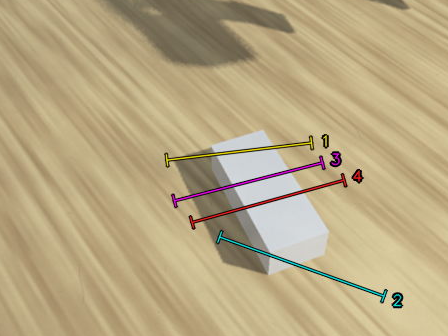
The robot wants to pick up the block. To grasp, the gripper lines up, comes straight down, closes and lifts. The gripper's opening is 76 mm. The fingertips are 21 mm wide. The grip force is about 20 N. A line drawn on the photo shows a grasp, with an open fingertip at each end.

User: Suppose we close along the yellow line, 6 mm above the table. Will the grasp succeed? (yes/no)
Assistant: yes
